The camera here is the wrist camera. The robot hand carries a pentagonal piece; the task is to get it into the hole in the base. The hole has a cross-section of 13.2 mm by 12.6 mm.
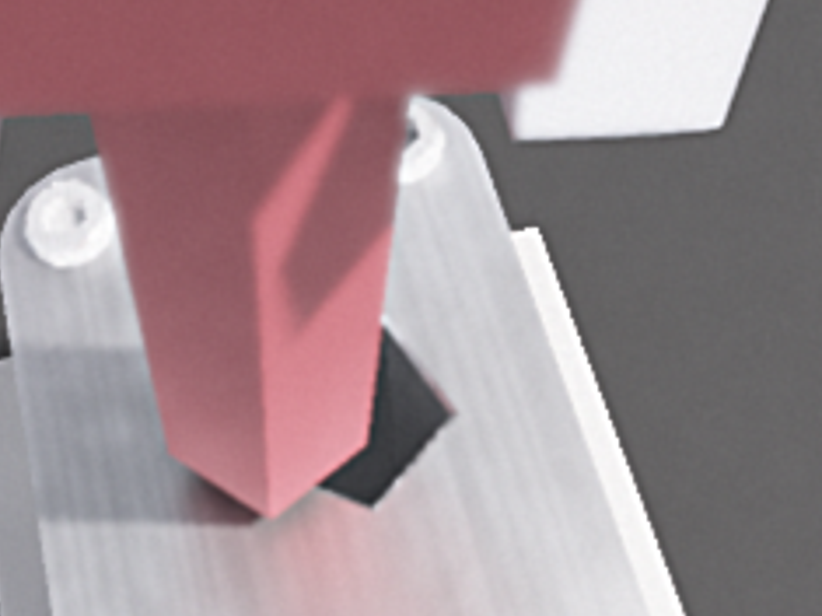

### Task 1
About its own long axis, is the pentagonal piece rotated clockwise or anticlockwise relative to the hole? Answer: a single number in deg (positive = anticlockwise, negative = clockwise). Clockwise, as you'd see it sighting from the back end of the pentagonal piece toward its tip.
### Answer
-10
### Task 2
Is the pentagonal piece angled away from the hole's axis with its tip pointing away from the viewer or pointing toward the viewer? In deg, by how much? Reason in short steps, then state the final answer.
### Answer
Tip at [265, 419]
30 mm back along its center line: [256, 224]
If it were straight, that would be at [204, 163]
The difference has a component of 66.1 px toward the viewer
At about 17.28 px/mm, that's 66.1 / 17.28 = 3.8 mm
Its back end leans asin(3.8 / 30) = 7° that way, so its tip points away from the viewer
=> 7° away
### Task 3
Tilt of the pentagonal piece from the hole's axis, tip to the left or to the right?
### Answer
Left
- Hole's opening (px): [346, 408]
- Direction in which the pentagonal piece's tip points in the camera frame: [0.03, 0.45, 0.89]
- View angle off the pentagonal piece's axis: 18°
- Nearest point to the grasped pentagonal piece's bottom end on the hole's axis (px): [344, 392]
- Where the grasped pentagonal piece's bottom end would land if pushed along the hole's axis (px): [269, 434]
